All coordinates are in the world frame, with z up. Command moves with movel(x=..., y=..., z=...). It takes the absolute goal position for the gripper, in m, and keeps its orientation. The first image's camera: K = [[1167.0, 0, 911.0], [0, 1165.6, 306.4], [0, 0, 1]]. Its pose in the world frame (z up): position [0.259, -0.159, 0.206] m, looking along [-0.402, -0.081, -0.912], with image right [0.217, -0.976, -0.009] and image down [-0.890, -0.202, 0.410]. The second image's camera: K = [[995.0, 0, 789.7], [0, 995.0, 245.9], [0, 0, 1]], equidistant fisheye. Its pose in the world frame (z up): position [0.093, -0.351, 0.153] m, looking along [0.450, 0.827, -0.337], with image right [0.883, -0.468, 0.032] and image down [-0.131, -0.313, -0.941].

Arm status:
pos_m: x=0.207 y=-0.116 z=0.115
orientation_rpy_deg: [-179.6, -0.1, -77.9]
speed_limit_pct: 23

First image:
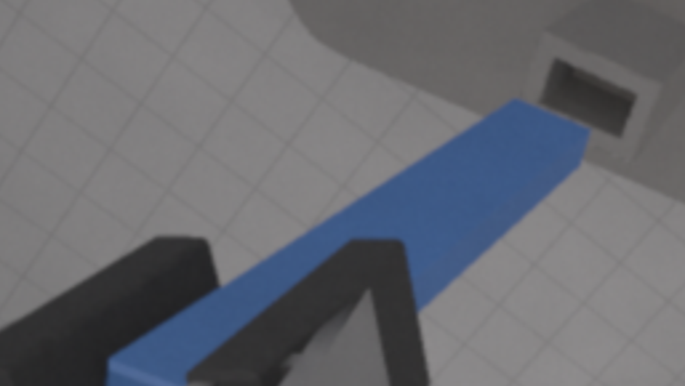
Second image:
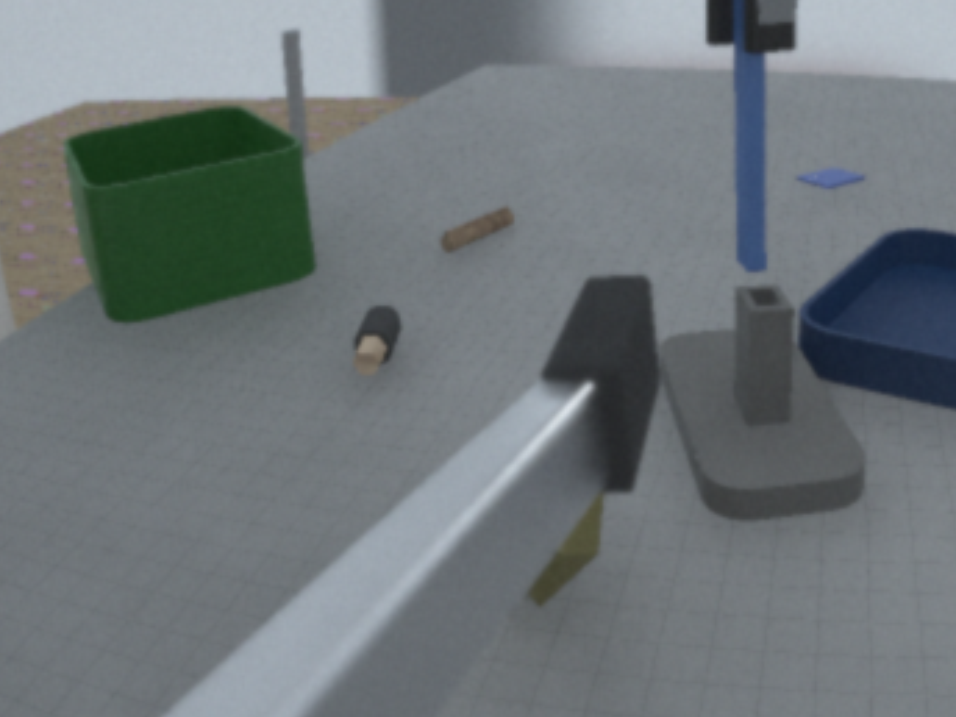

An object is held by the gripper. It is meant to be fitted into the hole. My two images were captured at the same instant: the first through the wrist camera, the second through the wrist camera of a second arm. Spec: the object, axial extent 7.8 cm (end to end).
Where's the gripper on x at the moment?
0.207 m
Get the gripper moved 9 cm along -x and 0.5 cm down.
movel(x=0.117, y=-0.116, z=0.110)
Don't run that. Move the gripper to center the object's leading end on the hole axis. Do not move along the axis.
movel(x=0.210, y=-0.119, z=0.115)
